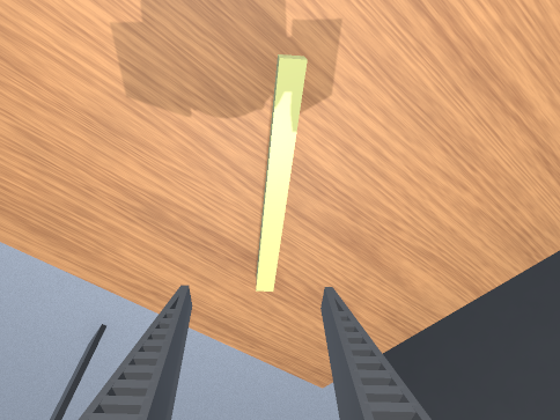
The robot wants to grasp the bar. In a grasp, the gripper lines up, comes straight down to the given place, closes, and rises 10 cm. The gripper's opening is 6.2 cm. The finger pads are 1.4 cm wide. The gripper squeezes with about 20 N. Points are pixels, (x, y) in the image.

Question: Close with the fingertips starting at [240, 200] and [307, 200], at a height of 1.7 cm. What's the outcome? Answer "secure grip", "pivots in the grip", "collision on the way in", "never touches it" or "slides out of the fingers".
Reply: secure grip
